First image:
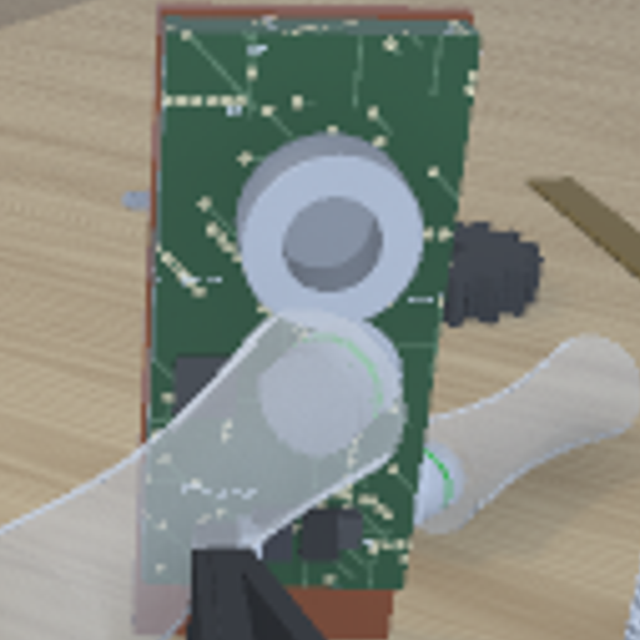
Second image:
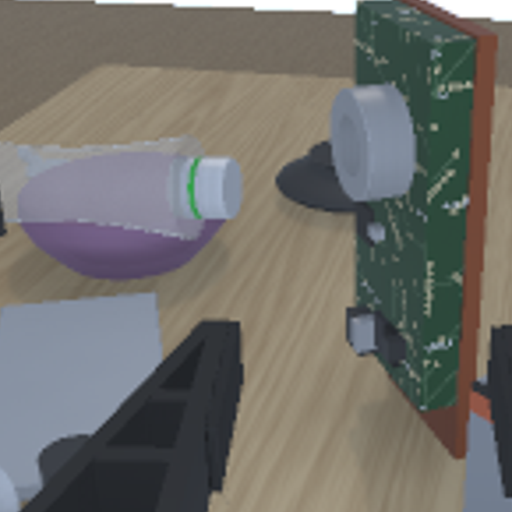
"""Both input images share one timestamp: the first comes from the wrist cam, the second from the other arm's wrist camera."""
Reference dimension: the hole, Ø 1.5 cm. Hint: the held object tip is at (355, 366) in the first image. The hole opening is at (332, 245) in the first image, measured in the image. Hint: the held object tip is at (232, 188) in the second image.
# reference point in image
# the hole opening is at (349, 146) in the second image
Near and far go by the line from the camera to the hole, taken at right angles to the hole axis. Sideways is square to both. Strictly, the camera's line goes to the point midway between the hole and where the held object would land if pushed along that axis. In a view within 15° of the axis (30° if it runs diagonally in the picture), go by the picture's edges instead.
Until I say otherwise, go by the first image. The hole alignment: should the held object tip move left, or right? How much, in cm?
Right, 0.3 cm

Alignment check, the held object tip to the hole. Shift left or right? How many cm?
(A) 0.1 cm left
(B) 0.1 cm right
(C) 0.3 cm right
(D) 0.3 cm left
C

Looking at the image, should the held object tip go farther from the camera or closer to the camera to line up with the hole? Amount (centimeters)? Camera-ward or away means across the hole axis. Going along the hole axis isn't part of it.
Closer, 0.6 cm

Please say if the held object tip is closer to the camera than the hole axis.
No

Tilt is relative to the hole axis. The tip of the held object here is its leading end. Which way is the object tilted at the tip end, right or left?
Right

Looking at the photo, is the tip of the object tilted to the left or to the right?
To the right.
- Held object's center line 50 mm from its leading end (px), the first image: (159, 530)
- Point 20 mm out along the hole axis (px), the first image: (351, 294)
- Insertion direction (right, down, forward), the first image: [0.02, -0.51, 0.86]
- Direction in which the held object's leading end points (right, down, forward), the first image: [0.58, -0.46, 0.67]
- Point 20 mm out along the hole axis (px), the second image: (270, 156)
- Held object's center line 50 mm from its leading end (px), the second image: (41, 183)
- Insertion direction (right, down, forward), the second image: [0.93, -0.18, 0.32]
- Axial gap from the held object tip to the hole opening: 3.0 cm
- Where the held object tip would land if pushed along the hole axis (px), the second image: (349, 172)
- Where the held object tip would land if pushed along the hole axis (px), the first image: (327, 287)
